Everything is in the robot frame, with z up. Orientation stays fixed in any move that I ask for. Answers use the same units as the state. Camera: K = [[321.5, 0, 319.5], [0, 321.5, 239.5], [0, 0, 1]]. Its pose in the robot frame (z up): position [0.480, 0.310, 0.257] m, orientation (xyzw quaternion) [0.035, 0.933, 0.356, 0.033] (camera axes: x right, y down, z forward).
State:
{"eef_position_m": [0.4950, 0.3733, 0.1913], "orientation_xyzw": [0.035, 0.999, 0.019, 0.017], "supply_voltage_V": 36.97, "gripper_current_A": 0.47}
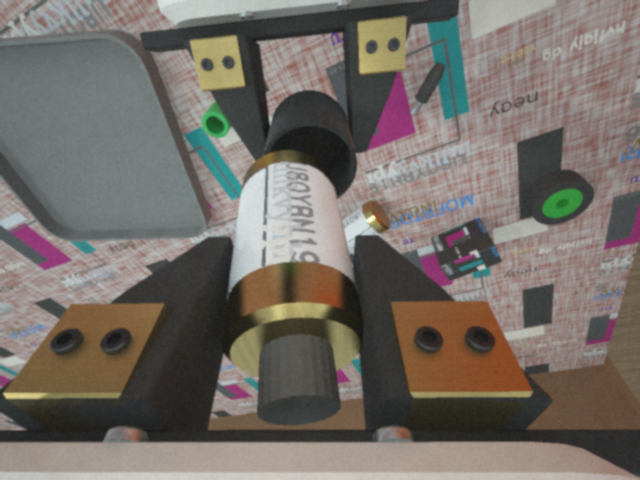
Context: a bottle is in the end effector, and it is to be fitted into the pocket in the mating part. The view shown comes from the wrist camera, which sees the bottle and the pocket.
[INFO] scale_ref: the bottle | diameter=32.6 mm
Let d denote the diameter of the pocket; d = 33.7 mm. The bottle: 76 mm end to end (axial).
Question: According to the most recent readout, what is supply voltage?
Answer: 36.97 V
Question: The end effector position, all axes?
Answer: [0.4950, 0.3733, 0.1913]
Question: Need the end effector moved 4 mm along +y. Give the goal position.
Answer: [0.4950, 0.3773, 0.1913]
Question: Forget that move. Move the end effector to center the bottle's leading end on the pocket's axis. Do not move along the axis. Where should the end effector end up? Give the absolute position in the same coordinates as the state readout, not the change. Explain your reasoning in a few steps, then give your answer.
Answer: Now at [0.4950, 0.3733, 0.1913]
Move by [-0.0081, -0.0007, -0.0006]
x: 0.4950 - 0.0081 = 0.4869
y: 0.3733 - 0.0007 = 0.3726
z: 0.1913 - 0.0006 = 0.1907
=> [0.4869, 0.3726, 0.1907]
